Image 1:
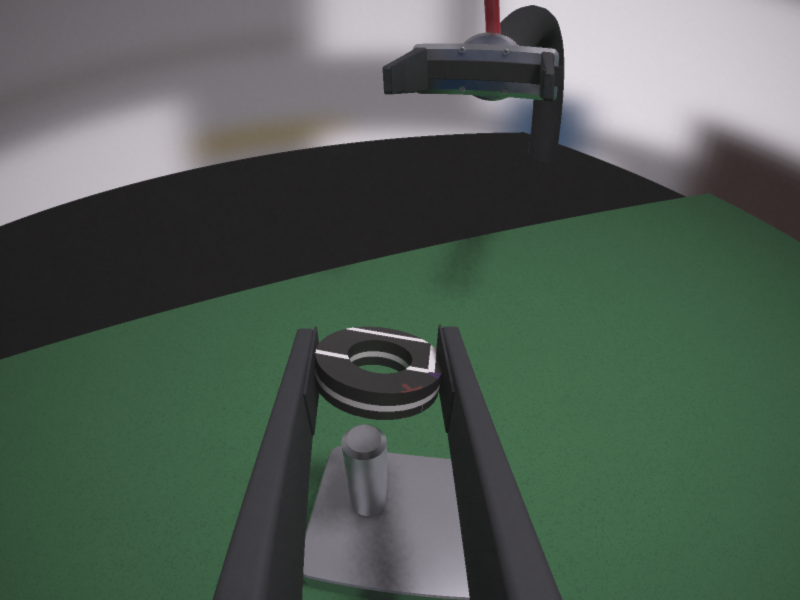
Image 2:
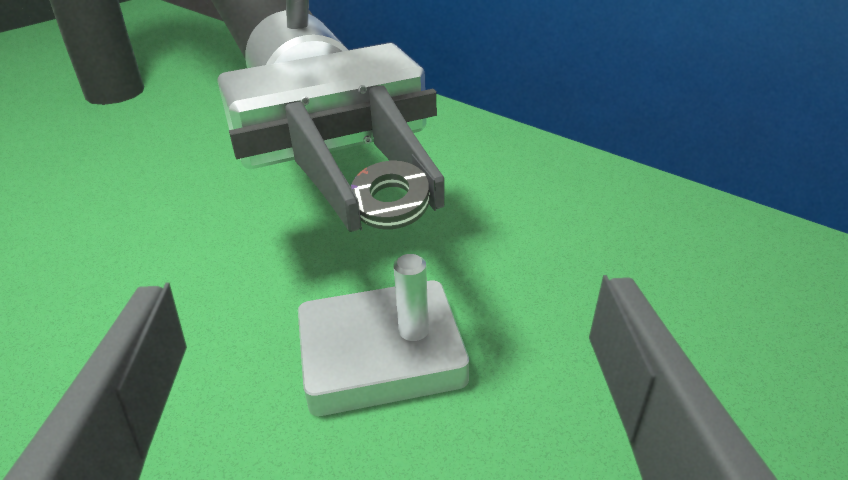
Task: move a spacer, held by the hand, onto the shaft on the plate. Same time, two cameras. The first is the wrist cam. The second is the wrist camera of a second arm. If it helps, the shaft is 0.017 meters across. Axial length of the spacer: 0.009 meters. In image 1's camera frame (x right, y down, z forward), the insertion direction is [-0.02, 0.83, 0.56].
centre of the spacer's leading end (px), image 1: (377, 381)
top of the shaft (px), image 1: (363, 438)
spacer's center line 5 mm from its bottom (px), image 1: (378, 367)
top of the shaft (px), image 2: (409, 261)
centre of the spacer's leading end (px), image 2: (391, 200)
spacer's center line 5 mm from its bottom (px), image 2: (390, 193)
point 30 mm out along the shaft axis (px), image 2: (406, 213)
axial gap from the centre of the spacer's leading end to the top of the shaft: 36 mm
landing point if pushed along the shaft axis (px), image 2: (395, 258)
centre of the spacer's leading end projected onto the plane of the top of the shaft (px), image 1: (379, 449)

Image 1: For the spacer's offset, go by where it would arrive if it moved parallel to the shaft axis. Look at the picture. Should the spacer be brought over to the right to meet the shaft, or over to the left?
left

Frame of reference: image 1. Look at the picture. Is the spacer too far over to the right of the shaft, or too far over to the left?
right

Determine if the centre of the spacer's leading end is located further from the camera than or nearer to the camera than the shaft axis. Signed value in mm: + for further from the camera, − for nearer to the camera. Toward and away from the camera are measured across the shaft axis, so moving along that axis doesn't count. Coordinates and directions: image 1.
-5

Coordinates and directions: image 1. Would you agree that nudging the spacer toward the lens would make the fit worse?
Yes

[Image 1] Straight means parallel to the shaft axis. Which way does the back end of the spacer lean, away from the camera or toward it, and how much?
Away from the camera, 11.4 degrees.

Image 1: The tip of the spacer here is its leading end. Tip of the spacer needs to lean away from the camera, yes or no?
Yes

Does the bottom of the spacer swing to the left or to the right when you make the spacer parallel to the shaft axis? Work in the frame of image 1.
right

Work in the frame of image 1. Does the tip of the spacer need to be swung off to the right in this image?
Yes.

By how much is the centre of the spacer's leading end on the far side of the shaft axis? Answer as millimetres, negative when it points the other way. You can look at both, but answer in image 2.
3

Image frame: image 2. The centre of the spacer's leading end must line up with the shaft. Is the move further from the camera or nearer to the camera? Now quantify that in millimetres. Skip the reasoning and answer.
3 mm nearer
